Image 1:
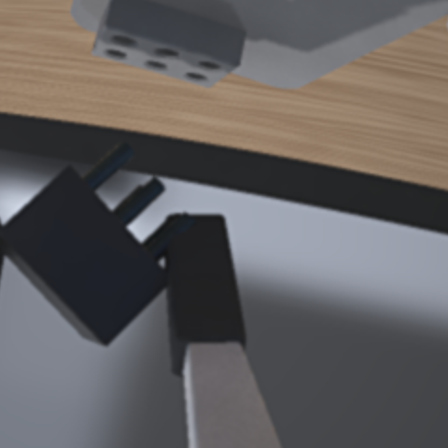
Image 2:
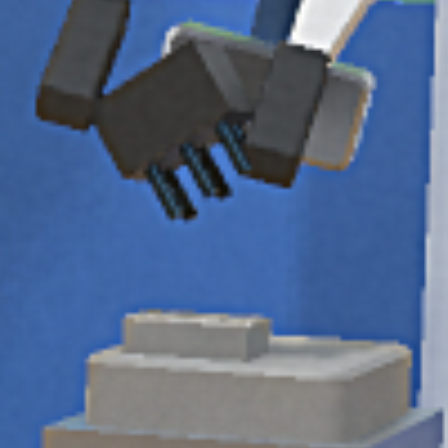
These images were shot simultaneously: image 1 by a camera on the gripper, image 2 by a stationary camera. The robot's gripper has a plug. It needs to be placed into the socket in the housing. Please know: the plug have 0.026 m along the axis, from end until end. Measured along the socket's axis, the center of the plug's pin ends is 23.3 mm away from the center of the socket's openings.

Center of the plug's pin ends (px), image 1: (151, 187)
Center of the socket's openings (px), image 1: (161, 60)
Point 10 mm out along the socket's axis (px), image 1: (150, 111)
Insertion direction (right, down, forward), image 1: [0.22, -0.97, 0.04]
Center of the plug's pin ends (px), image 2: (218, 195)
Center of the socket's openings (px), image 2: (197, 316)
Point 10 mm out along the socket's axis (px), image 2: (199, 264)
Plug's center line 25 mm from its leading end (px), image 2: (156, 82)
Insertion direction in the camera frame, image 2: [-0.04, 0.99, 0.15]
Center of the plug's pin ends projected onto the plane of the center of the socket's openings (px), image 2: (214, 318)
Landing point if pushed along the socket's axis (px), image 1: (179, 65)
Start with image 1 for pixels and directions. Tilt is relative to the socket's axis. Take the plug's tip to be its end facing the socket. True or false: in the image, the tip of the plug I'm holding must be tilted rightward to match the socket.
False
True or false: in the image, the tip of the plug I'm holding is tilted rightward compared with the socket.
True
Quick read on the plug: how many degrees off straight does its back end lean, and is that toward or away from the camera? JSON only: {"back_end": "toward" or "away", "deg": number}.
{"back_end": "toward", "deg": 15}
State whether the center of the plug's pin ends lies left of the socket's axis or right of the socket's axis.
Right
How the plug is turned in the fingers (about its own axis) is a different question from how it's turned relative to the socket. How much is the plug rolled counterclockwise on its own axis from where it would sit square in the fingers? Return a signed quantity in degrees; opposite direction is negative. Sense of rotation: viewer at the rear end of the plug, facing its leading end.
-21
